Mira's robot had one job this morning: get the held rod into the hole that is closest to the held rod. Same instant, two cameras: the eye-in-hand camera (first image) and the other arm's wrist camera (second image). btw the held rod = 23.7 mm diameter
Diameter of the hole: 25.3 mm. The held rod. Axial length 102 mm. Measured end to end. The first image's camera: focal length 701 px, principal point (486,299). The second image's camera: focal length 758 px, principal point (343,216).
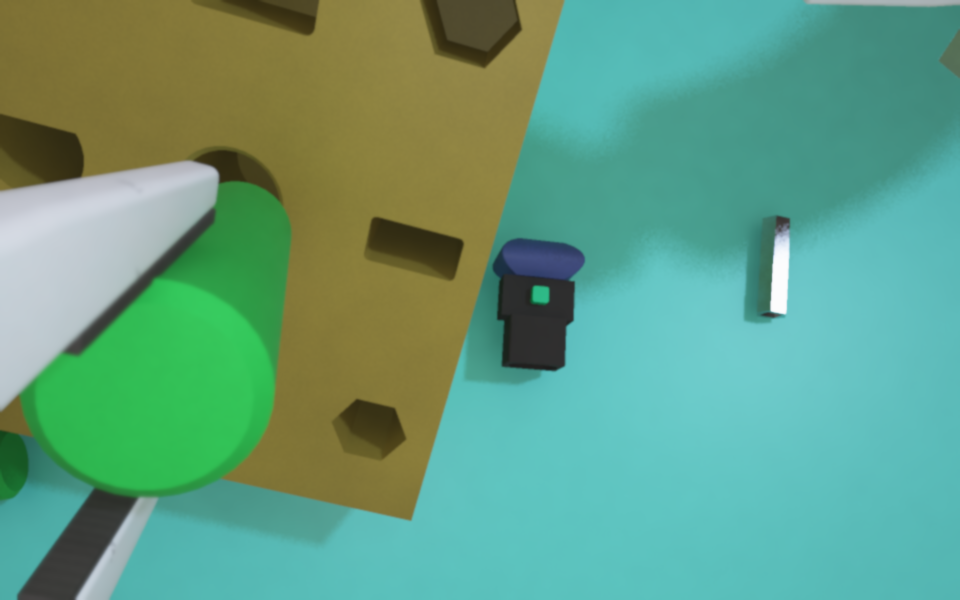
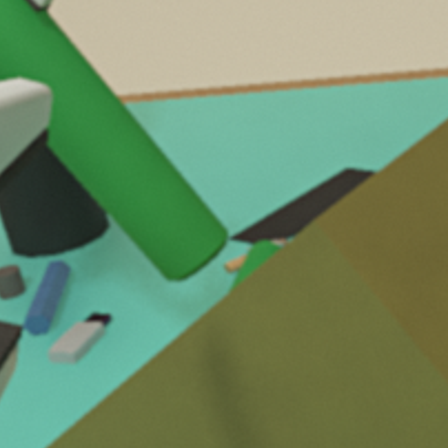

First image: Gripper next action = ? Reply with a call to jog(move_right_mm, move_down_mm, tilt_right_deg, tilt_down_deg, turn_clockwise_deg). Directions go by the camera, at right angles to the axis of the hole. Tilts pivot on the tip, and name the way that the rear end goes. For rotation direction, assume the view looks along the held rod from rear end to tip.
jog(-7.4, -3.0, -15, 9, 0)
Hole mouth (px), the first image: (228,201)
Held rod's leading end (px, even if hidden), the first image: (239,231)
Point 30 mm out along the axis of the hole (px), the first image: (178,241)
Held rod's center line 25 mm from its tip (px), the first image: (228,251)
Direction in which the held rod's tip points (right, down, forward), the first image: [-0.24, -0.25, 0.94]
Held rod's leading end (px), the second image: (201,260)
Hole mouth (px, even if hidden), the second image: (249,284)
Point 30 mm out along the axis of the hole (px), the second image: (188,209)
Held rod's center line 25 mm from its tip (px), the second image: (148,197)
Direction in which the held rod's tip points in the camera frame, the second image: [0.58, 0.76, 0.29]
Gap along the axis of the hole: 15 mm
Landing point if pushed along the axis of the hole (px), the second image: (232,297)
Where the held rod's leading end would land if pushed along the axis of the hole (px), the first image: (259,212)
